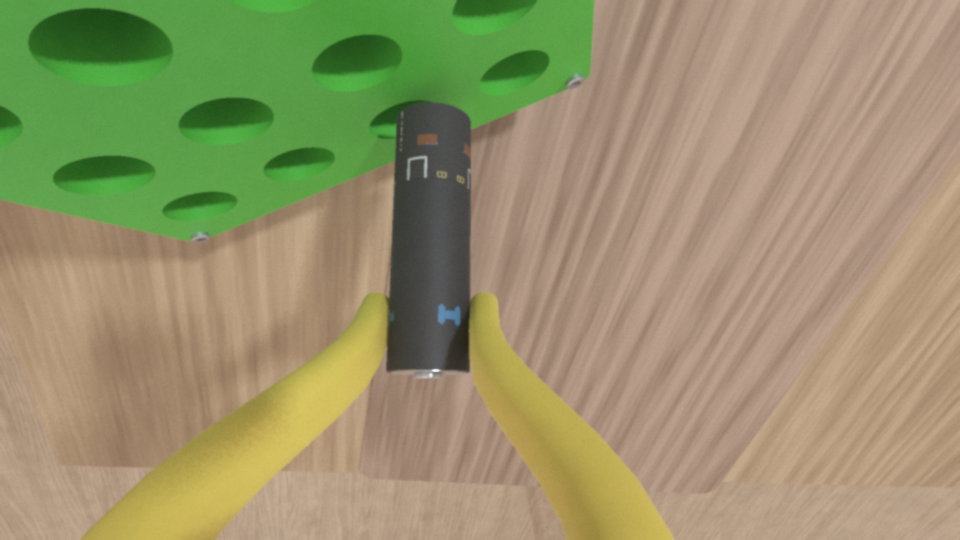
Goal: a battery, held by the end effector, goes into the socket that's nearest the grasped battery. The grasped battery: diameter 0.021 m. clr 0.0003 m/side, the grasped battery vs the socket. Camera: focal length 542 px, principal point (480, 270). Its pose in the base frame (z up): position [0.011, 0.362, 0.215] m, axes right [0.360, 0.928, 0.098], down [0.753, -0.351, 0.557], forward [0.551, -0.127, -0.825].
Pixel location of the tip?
(434, 121)
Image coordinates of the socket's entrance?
(404, 120)
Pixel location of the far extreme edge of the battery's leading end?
(438, 139)
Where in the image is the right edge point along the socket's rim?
(438, 108)
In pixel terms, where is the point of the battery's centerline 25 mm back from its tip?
(432, 204)
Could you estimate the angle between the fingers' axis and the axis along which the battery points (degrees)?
56°
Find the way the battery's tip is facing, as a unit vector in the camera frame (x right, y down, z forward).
[0.00, -0.97, 0.25]
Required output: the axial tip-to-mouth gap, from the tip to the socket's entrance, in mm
6.3 mm
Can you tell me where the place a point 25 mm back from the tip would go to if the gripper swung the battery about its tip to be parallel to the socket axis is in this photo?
(462, 202)
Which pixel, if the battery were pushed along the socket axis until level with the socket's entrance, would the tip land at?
(427, 101)
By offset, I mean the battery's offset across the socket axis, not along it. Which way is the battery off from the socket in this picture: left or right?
right
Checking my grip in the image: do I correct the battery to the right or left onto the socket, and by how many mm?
Left, 8.1 mm
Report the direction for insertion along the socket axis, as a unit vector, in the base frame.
[-0.73, 0.00, -0.68]
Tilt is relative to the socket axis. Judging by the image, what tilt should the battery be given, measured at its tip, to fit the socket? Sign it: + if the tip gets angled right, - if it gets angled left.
-19°
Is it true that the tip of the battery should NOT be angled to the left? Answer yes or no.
no
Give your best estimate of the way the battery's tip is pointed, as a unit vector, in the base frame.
[-0.59, 0.31, -0.74]
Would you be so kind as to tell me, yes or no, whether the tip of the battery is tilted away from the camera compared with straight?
Yes
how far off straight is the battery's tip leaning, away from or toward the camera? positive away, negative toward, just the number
+6°
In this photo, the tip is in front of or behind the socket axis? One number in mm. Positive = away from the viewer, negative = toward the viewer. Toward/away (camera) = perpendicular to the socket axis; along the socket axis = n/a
-6.5
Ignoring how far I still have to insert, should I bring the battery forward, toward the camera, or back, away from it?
I should bring it back.
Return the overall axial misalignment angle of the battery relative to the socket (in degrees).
20°
